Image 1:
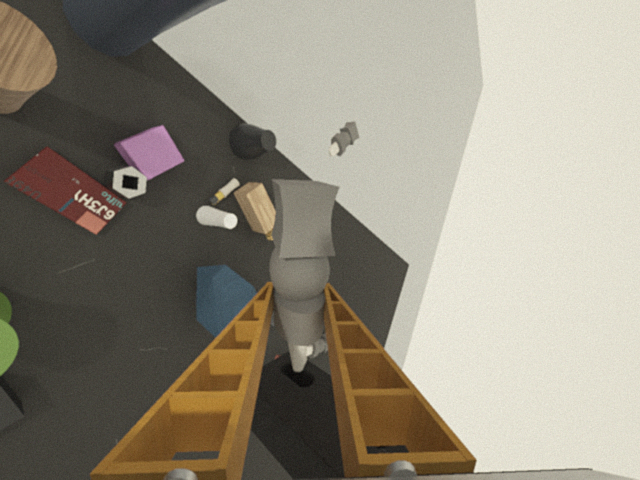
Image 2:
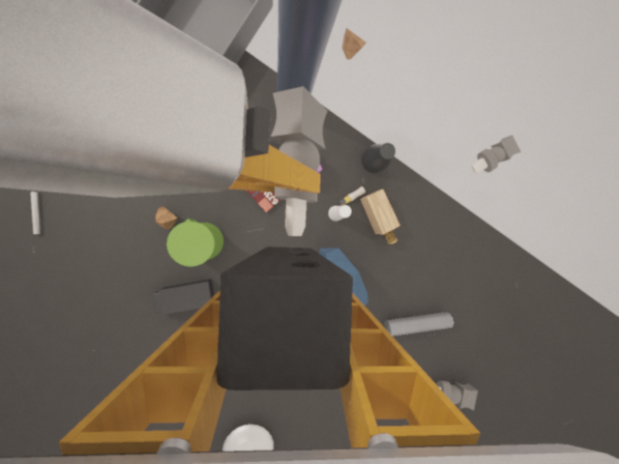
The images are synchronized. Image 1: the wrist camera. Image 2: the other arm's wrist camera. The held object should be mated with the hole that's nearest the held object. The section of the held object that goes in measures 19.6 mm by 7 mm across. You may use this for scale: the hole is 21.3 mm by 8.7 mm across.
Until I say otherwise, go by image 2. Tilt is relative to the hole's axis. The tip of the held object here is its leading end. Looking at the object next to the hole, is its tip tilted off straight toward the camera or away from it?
Its tip is tilted off away from the camera.
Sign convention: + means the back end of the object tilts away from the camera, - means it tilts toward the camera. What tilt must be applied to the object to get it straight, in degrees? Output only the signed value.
+3
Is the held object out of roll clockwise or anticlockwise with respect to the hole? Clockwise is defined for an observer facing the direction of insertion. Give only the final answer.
clockwise
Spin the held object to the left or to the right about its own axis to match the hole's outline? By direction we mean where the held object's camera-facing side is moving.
right
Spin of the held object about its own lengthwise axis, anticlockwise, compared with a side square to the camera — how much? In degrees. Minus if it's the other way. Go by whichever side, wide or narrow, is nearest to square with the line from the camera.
-31
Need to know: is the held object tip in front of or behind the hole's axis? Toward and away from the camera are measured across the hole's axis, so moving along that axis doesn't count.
in front
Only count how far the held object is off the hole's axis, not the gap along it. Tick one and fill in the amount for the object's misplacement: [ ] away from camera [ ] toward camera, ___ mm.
Toward camera, 2.5 mm
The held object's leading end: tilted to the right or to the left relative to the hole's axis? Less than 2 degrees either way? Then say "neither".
neither
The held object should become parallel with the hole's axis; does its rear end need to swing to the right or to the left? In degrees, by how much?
1 degree left
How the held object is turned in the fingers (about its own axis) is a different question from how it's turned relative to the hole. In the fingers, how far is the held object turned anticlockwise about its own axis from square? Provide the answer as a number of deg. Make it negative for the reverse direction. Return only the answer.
11
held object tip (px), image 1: [296, 362]
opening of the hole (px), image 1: [296, 373]
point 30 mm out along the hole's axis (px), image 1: [295, 321]
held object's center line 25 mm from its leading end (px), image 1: [297, 318]
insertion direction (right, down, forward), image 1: [0.00, 0.97, 0.24]
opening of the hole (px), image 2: [296, 248]
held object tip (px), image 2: [294, 235]
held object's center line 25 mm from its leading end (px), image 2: [296, 198]
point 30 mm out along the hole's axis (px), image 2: [298, 205]
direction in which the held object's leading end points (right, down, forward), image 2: [-0.05, 1.00, 0.04]
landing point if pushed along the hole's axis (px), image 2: [294, 248]
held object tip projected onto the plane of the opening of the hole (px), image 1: [296, 377]
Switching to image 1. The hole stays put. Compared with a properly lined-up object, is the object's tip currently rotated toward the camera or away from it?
The tip is rotated 2° away from the camera.
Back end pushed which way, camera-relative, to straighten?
Away from the camera.
